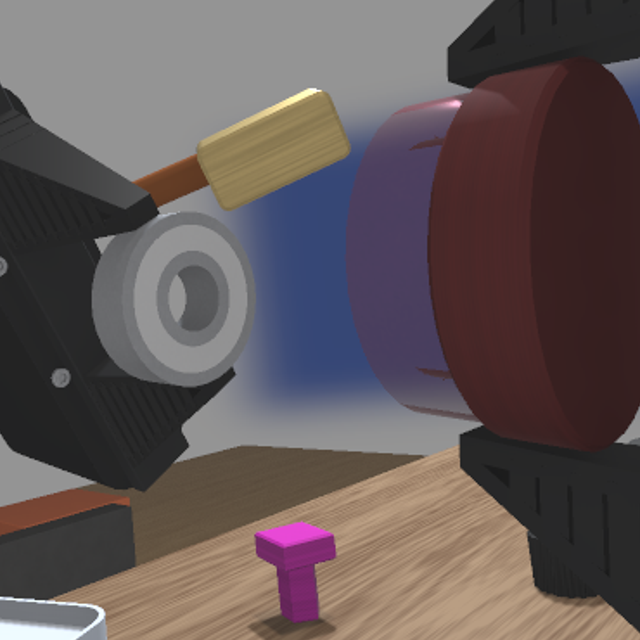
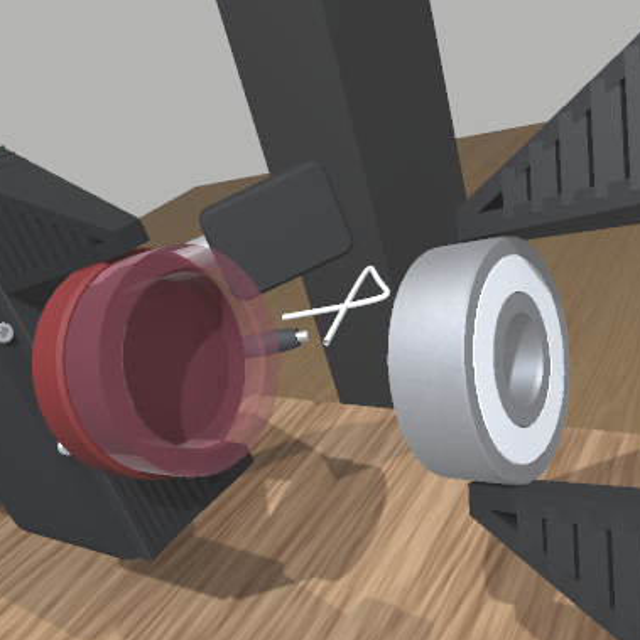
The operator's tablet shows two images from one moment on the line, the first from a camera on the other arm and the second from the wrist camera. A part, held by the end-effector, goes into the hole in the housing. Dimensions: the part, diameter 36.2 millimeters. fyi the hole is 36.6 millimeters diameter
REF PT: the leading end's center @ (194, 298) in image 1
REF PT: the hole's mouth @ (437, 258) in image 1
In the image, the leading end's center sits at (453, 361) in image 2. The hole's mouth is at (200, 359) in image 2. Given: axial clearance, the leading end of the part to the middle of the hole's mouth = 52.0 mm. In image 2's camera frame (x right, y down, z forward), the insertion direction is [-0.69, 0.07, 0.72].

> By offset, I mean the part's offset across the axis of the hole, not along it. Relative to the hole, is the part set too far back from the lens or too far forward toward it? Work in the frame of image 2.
Too far back from the lens, 8 mm.
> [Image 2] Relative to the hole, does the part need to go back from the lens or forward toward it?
Forward toward the lens, 8 mm.
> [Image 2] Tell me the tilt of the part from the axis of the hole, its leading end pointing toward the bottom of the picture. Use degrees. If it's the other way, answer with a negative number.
-1
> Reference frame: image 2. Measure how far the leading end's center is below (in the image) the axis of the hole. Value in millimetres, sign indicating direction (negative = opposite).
4
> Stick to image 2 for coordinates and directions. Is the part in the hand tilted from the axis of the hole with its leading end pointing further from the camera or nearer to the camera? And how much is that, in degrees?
0°
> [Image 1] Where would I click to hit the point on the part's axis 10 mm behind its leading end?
(165, 298)
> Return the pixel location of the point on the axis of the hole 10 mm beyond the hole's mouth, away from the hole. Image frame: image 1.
(382, 259)
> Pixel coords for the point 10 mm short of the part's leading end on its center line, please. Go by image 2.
(516, 359)
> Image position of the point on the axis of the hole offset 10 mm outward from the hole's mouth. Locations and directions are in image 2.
(233, 356)
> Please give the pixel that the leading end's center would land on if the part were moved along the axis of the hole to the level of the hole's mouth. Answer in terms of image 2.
(229, 375)
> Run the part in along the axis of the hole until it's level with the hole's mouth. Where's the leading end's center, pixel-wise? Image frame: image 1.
(421, 304)
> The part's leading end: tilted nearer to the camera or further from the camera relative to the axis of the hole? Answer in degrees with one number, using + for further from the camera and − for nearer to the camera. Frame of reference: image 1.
-1
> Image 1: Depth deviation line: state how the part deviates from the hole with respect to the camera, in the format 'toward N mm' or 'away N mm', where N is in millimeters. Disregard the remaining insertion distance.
toward 5 mm
